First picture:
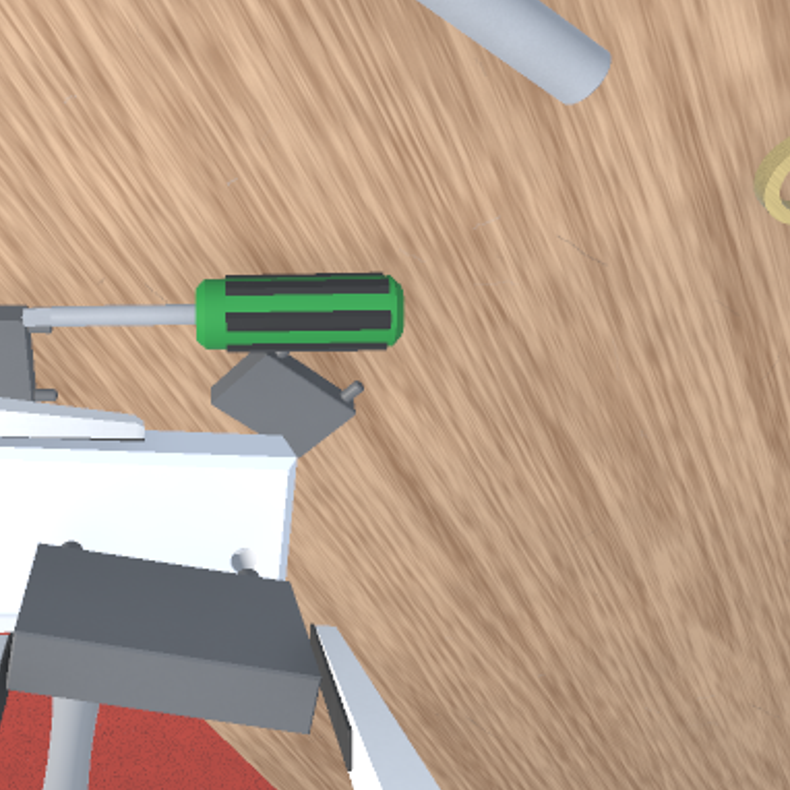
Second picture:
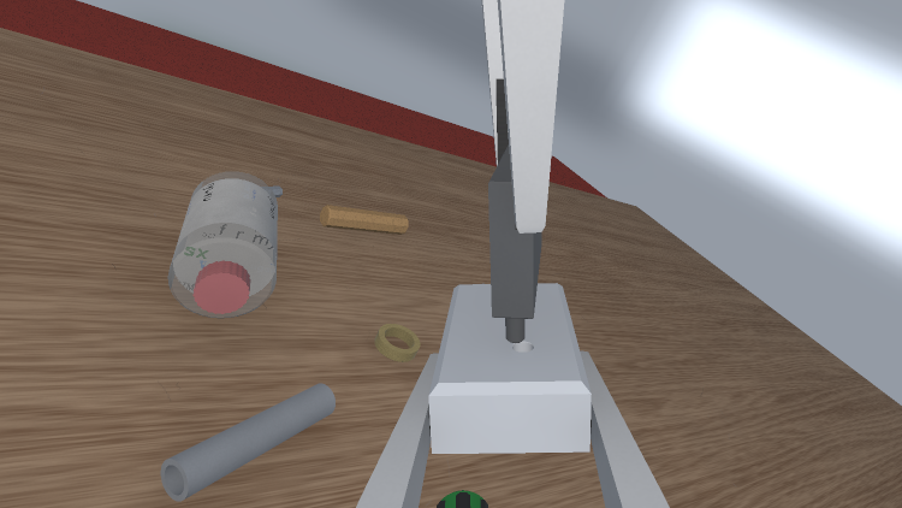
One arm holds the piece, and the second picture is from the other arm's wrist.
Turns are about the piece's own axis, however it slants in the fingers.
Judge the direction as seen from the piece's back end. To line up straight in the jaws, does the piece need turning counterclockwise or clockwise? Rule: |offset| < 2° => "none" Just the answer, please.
Counterclockwise
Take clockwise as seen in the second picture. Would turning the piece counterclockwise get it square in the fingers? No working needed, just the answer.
Yes
